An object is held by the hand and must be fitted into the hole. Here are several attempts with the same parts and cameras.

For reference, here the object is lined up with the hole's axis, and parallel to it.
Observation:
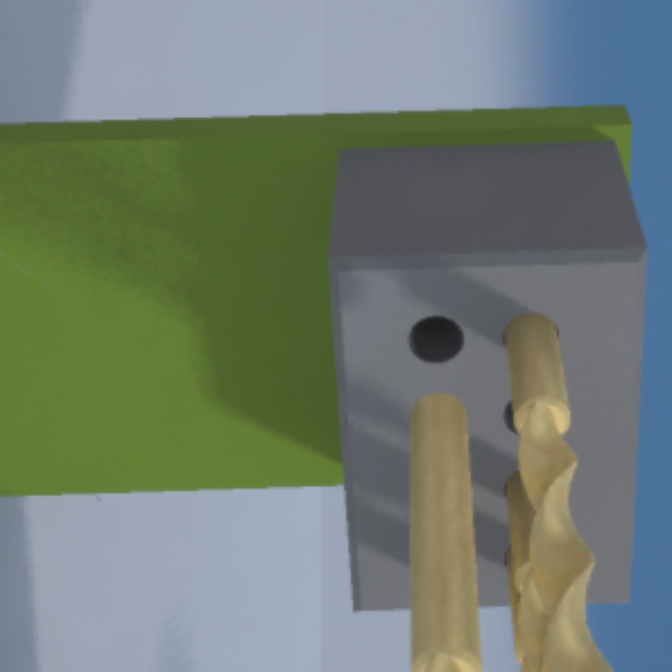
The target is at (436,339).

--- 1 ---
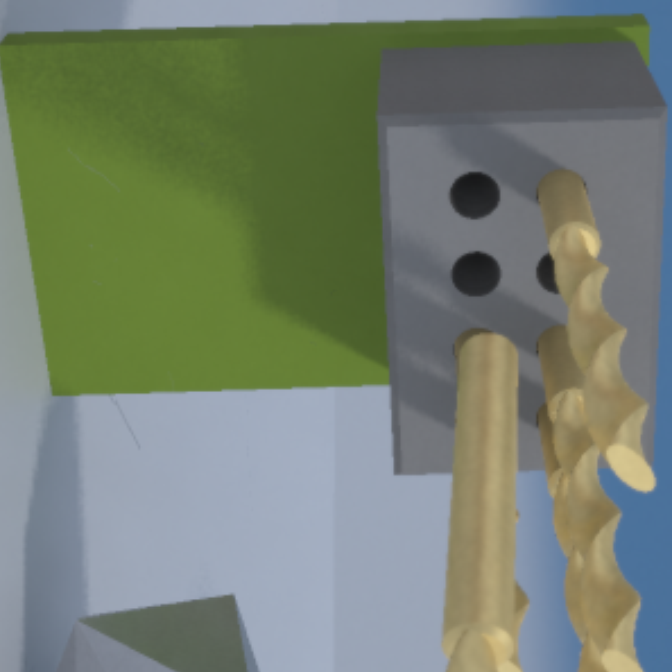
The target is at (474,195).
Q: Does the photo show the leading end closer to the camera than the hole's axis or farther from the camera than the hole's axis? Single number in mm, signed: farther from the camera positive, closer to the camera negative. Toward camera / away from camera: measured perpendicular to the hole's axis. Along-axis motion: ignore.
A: 2.2

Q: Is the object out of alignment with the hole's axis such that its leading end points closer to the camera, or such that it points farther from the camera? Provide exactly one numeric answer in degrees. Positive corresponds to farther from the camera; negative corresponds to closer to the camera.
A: -11

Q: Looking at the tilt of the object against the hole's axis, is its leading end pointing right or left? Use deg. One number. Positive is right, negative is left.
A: 5

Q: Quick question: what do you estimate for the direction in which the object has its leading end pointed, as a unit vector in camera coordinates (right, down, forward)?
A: [0.05, -0.59, 0.81]

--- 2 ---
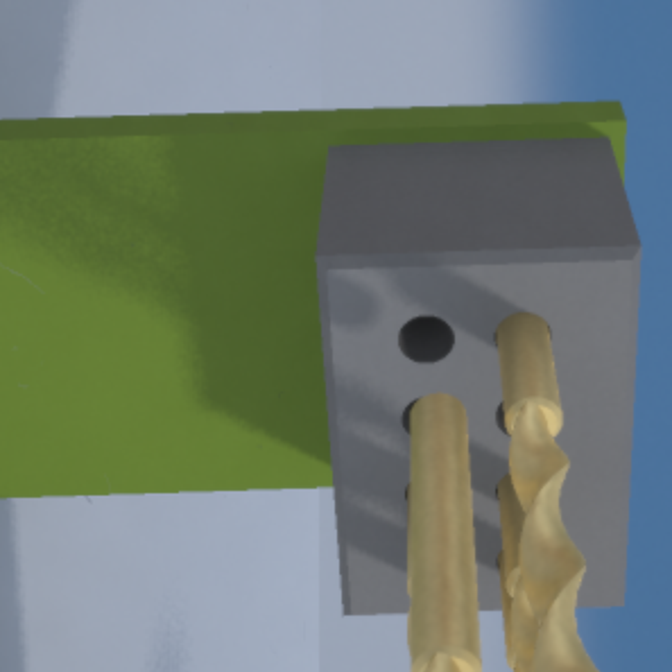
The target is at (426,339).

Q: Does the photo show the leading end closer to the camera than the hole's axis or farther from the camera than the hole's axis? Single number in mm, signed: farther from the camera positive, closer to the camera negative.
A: 1.5

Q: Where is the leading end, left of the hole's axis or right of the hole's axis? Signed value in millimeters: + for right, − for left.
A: 1.0

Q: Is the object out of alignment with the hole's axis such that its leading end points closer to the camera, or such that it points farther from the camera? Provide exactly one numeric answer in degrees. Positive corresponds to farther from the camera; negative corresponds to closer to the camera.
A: 0

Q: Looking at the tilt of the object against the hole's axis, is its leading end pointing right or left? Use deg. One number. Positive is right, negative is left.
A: 0

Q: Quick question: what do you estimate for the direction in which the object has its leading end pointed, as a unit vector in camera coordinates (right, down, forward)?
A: [-0.02, -0.48, 0.88]

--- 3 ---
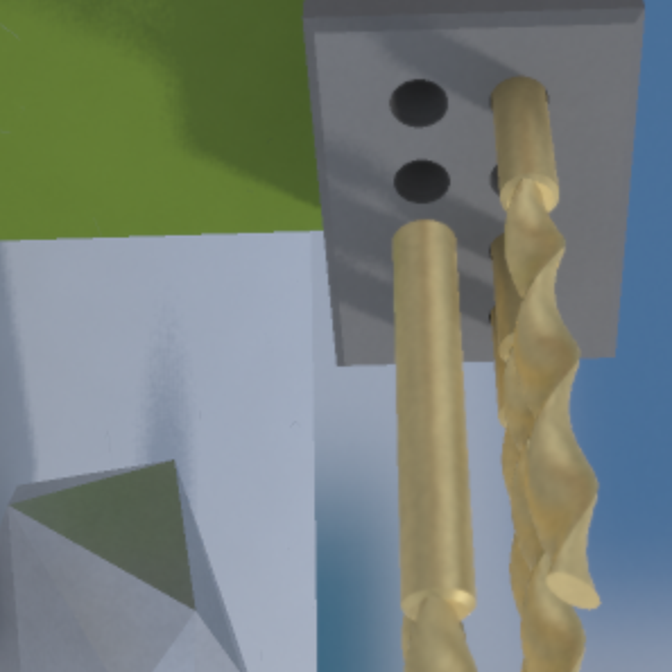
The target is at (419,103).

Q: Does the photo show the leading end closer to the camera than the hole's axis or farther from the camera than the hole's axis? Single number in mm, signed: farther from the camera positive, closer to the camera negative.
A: -2.5

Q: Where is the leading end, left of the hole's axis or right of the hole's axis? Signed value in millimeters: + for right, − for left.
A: 0.2

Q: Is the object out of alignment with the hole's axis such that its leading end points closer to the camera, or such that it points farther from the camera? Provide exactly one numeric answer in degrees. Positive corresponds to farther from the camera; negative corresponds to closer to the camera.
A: -9

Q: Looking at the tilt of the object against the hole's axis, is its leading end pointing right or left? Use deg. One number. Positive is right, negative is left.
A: -1

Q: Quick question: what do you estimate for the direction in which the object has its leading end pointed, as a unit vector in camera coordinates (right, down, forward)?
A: [-0.04, -0.78, 0.63]

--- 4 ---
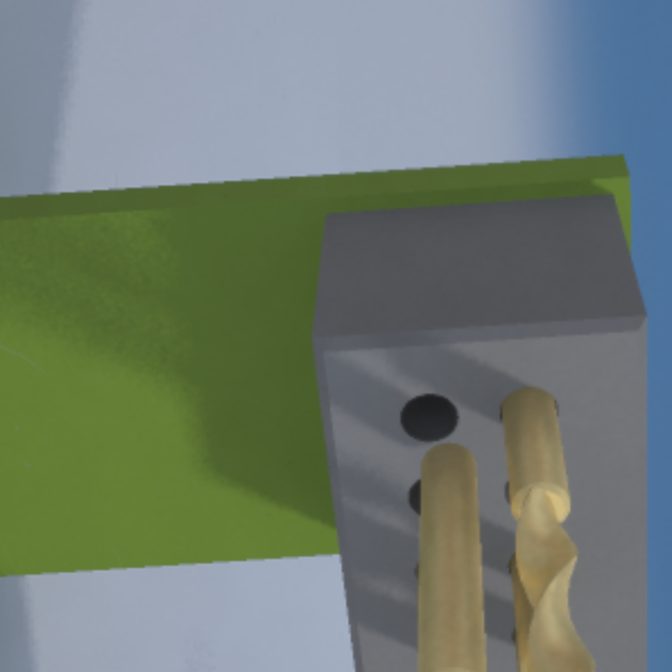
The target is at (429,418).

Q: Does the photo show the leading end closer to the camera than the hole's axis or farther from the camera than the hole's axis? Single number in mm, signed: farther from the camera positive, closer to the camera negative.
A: 2.9

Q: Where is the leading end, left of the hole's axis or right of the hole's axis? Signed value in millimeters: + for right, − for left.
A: 1.7

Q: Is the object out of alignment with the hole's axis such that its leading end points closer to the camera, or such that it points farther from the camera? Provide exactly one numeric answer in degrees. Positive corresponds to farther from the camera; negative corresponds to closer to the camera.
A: 6

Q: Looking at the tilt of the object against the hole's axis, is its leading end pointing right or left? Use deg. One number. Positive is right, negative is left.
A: 1

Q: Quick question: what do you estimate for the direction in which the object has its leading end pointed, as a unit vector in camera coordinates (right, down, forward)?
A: [-0.01, -0.39, 0.92]

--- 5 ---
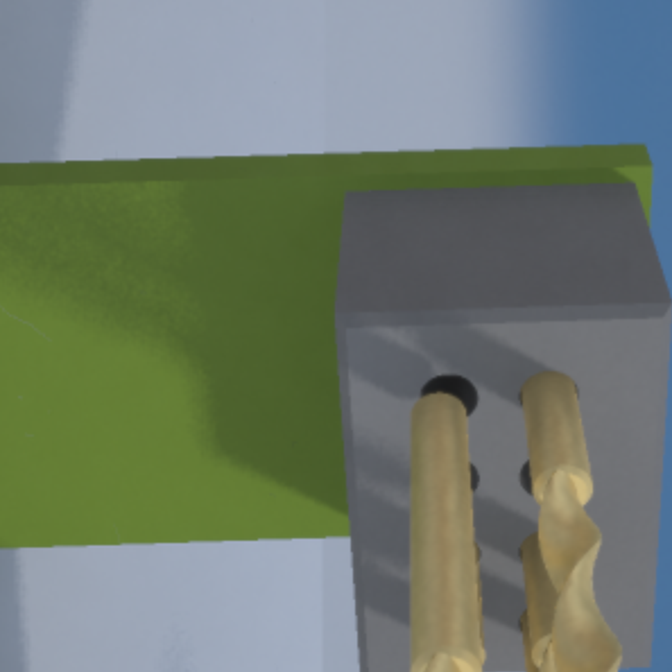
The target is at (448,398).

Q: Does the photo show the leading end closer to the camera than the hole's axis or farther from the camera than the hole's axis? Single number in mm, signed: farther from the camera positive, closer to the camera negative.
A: -0.8

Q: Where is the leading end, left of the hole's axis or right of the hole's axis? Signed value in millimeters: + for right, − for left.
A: -1.0

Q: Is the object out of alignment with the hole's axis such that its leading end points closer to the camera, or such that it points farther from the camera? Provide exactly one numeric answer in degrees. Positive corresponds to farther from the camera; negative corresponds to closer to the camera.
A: 0

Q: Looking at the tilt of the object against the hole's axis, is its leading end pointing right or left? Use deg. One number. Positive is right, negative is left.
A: 0

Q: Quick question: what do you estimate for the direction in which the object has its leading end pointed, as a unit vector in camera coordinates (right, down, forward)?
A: [-0.02, -0.48, 0.88]

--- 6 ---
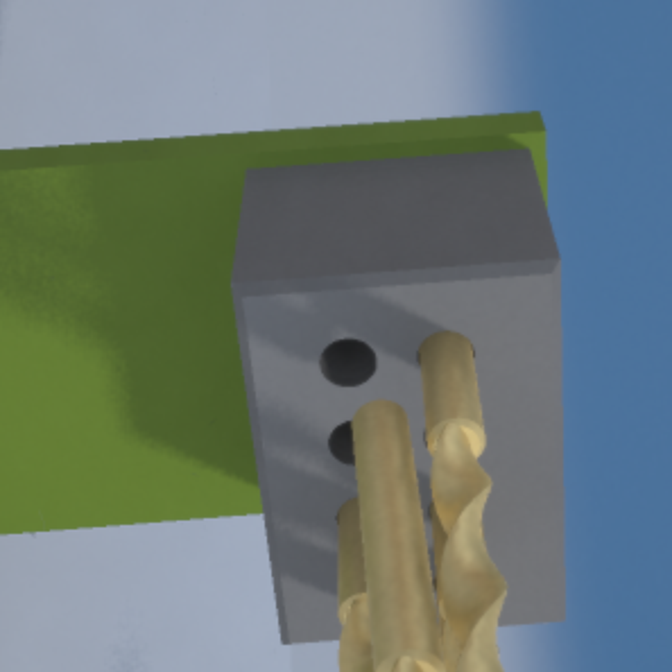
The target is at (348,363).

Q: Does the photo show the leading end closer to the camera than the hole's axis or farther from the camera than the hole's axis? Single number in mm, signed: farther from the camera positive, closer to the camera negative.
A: 1.1

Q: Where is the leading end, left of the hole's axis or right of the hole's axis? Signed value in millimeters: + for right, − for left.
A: 2.9

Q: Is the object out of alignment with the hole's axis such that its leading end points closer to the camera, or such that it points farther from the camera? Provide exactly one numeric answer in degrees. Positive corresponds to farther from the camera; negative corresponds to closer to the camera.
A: 0

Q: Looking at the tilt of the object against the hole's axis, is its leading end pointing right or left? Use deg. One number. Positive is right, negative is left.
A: -2

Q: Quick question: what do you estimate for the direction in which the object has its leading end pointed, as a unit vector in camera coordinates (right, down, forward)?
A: [-0.11, -0.47, 0.87]

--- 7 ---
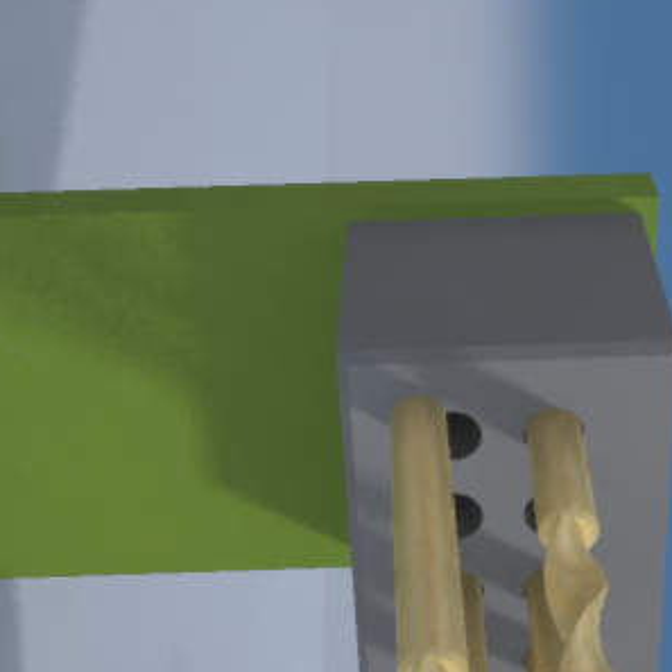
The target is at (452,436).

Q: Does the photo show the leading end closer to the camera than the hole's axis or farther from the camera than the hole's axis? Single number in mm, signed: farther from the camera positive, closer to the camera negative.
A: -2.7

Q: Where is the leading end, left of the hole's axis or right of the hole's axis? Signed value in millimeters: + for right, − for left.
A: -3.3

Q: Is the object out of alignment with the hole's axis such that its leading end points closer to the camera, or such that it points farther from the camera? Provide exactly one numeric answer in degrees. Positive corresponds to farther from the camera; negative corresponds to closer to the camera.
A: 0

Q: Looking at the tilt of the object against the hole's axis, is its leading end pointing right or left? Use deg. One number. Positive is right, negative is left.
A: -2

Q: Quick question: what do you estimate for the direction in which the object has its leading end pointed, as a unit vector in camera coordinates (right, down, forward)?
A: [-0.05, -0.48, 0.88]
